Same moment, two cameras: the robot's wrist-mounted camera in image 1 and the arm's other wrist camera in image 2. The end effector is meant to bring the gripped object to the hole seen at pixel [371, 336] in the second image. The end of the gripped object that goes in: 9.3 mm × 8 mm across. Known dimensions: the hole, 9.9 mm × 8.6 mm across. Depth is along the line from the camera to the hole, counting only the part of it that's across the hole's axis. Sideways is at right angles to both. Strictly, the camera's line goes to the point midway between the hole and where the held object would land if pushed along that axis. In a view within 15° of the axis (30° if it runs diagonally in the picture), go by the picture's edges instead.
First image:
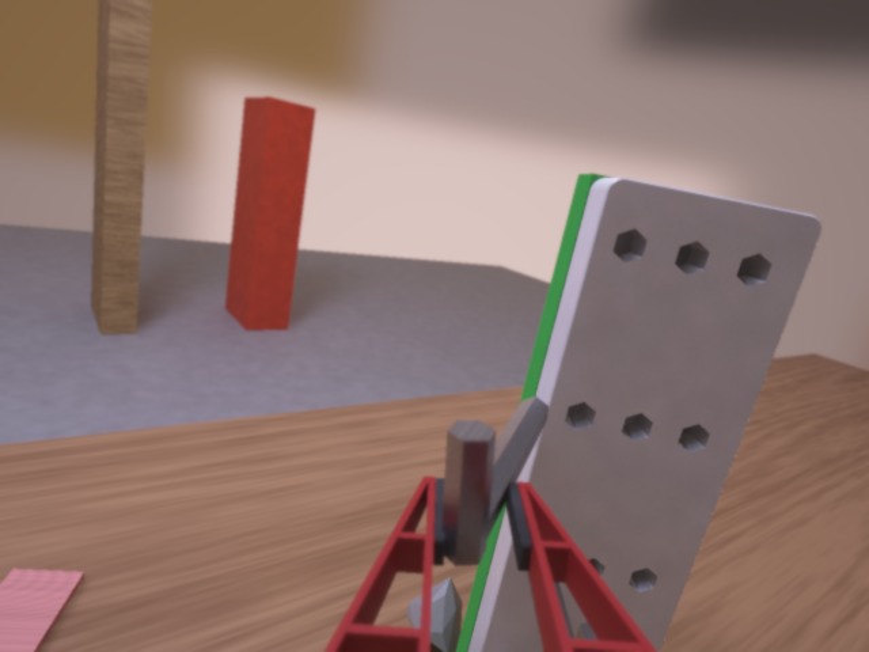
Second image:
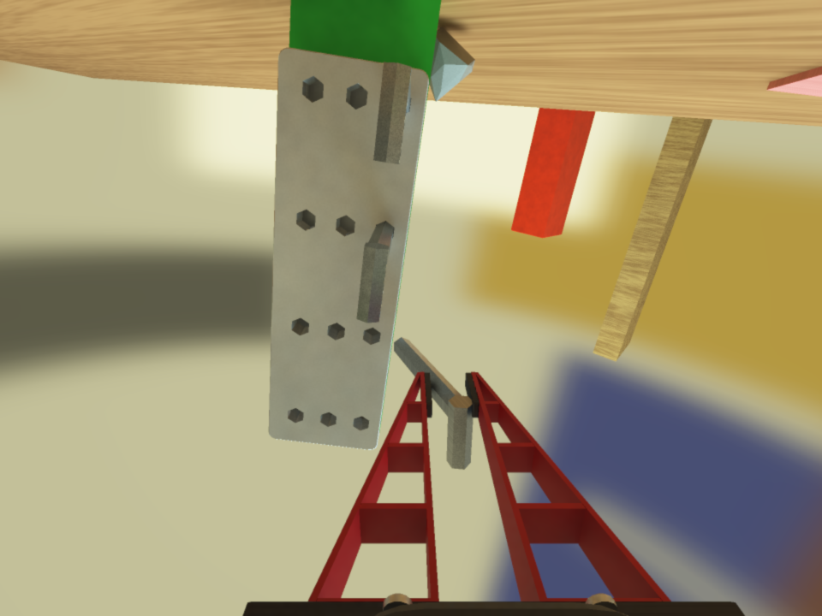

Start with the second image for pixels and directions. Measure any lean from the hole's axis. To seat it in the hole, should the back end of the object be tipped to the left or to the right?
left

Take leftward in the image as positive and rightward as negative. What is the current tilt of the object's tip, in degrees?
21°

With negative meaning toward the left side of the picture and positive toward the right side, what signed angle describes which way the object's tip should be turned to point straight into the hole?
+21°

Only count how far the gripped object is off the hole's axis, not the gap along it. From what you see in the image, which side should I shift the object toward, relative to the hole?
The left

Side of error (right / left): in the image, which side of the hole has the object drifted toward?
Right

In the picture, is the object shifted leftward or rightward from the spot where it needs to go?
It's shifted rightward.

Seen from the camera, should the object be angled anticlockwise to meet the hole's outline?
No

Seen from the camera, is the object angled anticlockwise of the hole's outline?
Yes

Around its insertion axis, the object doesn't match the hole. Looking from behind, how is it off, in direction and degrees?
Counter-clockwise by 8°

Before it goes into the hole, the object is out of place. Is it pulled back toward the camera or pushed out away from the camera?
Pushed out

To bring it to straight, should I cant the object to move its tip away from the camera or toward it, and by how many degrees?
Tip toward the camera, 4°
